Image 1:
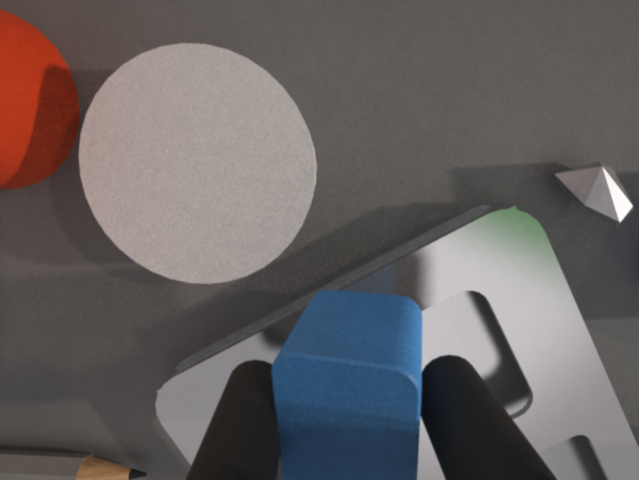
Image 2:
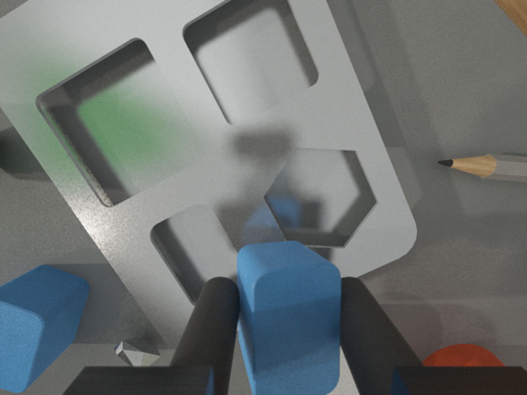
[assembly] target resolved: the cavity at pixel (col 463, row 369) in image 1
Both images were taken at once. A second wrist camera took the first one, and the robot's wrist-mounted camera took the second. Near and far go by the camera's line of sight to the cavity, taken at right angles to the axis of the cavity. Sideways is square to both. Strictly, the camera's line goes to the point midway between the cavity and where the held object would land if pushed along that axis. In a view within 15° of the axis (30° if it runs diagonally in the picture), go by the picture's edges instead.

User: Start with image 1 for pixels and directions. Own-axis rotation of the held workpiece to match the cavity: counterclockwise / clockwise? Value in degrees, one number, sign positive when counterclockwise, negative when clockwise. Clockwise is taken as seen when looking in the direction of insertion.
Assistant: +27

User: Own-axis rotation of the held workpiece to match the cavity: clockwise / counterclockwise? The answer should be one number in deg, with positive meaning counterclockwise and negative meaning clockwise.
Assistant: +27

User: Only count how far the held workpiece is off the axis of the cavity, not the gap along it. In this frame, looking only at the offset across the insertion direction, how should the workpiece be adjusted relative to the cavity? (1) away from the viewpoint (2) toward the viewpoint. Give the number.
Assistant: 1

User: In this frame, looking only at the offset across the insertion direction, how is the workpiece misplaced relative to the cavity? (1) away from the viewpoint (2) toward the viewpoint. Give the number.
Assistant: 2

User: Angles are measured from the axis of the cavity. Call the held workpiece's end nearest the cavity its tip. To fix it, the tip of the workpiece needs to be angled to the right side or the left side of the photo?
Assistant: It needs to be angled to the left side.

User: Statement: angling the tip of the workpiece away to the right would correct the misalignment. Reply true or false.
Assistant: false
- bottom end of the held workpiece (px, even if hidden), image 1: (364, 364)
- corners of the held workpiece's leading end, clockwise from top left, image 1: (311, 289), (420, 298), (414, 435), (319, 418)
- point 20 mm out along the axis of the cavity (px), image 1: (495, 417)
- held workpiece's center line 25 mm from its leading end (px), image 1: (344, 447)
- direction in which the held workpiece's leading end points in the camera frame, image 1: [0.26, -0.31, 0.91]
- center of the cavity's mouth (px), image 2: (201, 258)
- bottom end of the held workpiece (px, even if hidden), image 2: (272, 293)
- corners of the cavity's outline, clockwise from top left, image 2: (143, 230), (206, 198), (256, 285), (197, 313)
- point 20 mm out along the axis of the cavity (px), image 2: (186, 285)
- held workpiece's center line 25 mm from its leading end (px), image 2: (297, 334)
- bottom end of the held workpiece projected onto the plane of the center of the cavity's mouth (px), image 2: (271, 278)
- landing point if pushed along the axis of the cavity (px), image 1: (360, 343)

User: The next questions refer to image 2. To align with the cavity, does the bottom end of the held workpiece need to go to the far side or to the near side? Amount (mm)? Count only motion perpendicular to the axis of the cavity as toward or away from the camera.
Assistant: near side, 2.5 mm

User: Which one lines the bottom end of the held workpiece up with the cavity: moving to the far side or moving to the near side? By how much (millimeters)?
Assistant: near side, 2.5 mm
